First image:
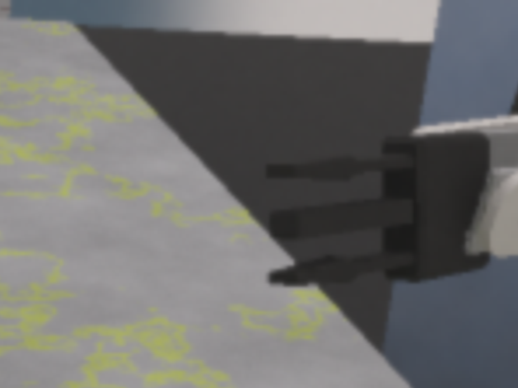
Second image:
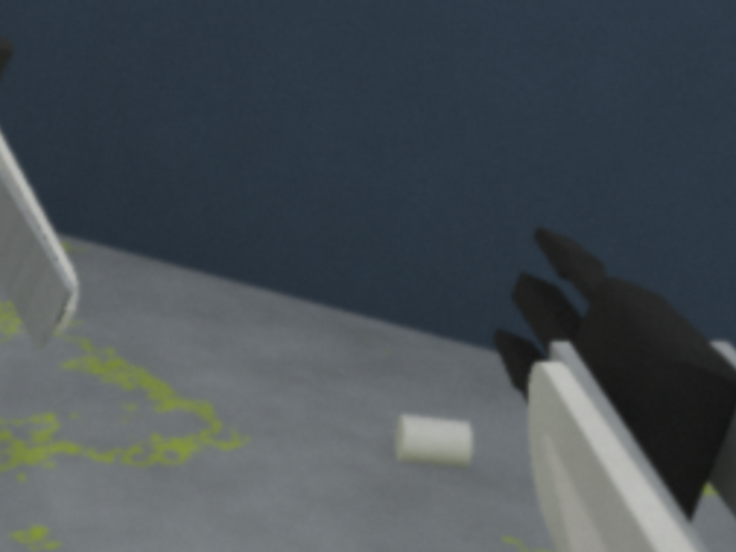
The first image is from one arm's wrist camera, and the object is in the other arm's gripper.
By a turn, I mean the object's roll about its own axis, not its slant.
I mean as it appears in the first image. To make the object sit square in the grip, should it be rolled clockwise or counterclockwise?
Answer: Clockwise
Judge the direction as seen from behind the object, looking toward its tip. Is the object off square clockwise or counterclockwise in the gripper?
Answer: Clockwise
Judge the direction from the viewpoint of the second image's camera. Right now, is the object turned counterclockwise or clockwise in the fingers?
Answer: Clockwise
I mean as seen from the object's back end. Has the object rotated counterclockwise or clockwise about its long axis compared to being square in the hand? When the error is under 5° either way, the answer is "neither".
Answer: Clockwise
